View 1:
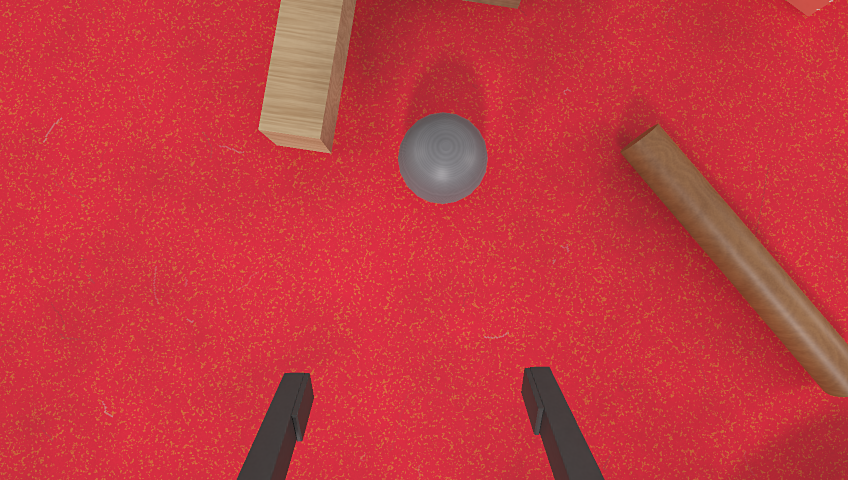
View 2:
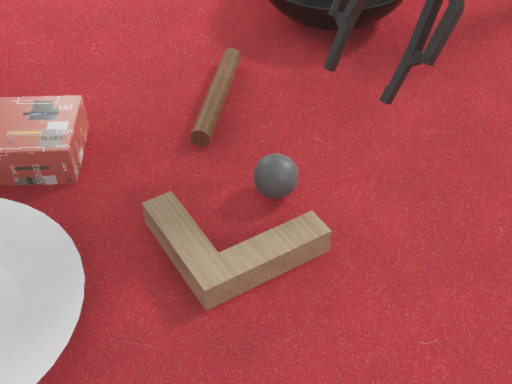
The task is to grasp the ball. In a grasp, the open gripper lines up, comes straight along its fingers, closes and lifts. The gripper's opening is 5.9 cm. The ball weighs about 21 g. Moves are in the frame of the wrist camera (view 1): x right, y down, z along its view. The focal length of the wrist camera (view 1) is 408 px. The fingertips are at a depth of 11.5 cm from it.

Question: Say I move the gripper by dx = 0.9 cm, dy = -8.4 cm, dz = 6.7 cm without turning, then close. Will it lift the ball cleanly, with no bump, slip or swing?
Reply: Yes
